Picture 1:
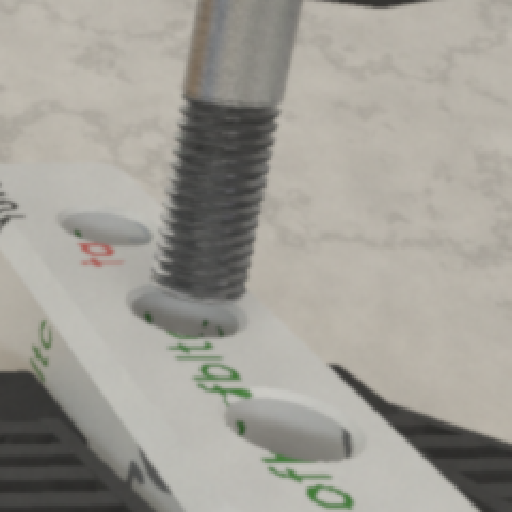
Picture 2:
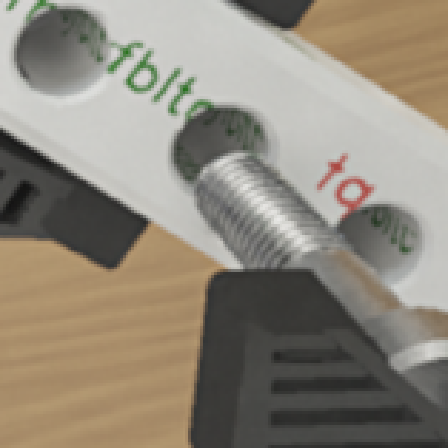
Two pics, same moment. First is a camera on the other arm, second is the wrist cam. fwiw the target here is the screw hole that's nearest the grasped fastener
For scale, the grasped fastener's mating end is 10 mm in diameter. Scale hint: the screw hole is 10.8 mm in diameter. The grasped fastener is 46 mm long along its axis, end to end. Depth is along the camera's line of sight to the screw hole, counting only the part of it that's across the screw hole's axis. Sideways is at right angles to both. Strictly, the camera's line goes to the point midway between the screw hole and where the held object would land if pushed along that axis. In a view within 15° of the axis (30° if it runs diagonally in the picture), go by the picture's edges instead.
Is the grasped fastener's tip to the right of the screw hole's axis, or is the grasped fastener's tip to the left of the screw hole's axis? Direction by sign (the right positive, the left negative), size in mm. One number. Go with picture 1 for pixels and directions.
0.6
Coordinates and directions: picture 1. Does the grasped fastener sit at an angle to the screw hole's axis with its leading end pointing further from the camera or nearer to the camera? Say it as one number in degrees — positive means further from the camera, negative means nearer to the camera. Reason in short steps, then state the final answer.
Leading end at (195, 289)
30 mm back along its center line: (242, 34)
If it were straight, that would be at (249, 42)
The difference has a component of 8.6 px further from the camera
At about 2.6 px/mm, that's 8.6 / 2.6 = 3.3 mm
Its tail end leans asin(3.3 / 30) = 6° that way, so its leading end points nearer to the camera
=> -6
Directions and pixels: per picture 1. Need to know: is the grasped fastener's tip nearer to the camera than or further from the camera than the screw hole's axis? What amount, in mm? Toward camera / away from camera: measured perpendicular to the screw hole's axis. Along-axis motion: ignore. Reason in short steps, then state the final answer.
Picture 1: leading end at (195, 289), screw hole at (185, 309)
Picture 2: leading end at (235, 188), screw hole at (222, 152)
Let g be the gap along the axis, d the offset away from picture 1's camera, and s the offset to the right in picture 1
s ≈ 0.6 mm
In picture 1 it looks 2.6 mm out along the axis: 0.89 g + 0.46 d = 2.6
In picture 2 it looks 4.0 mm out along the axis: 0.44 g + 0.87 d - 0.22 s = 4.0
Solving: g = 0.6 mm, d = 4.4 mm
=> further, 4.4 mm
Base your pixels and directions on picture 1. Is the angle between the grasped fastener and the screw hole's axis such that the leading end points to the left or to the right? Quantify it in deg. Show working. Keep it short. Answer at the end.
Leading end at (195, 289)
30 mm back along its center line: (242, 34)
If it were straight, that would be at (249, 42)
The difference has a component of 8.2 px to the left
At about 10.86 px/mm, that's 8.2 / 10.86 = 0.8 mm
Its tail end leans asin(0.8 / 30) = 2° that way, so its leading end points to the right
=> right, 2°
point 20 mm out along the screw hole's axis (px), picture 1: (220, 147)
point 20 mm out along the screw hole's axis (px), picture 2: (283, 220)
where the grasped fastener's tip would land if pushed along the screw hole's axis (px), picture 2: (233, 186)
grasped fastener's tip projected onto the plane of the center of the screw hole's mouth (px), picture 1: (194, 294)
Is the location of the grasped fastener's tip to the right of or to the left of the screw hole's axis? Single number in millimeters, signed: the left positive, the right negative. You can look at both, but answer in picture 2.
-1.7
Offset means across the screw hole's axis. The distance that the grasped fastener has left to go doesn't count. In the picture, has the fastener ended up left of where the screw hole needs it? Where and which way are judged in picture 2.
No
